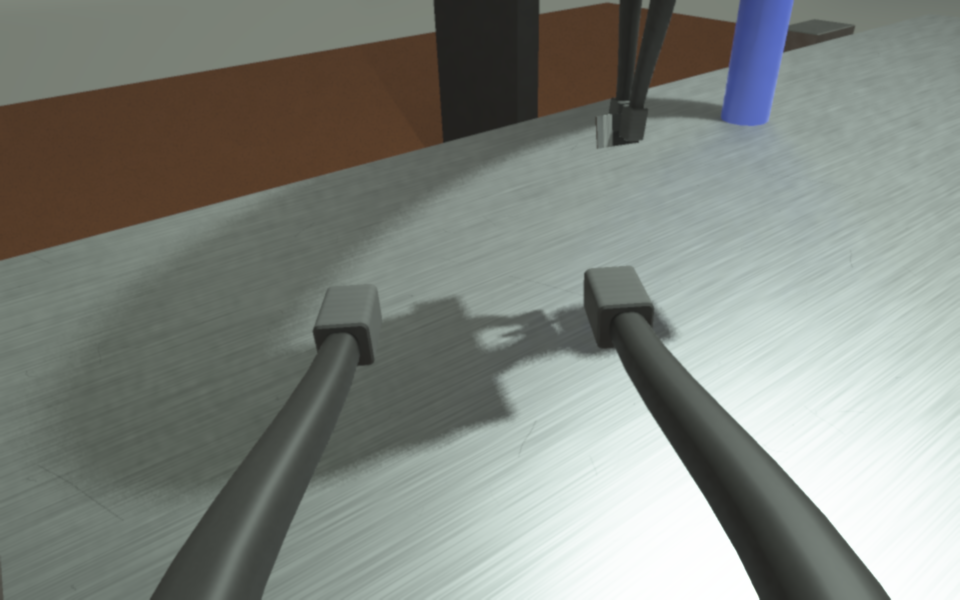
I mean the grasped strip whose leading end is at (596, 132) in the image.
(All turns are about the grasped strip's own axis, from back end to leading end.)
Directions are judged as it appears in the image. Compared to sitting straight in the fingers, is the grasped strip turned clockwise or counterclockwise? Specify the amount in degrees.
counterclockwise, 15 degrees
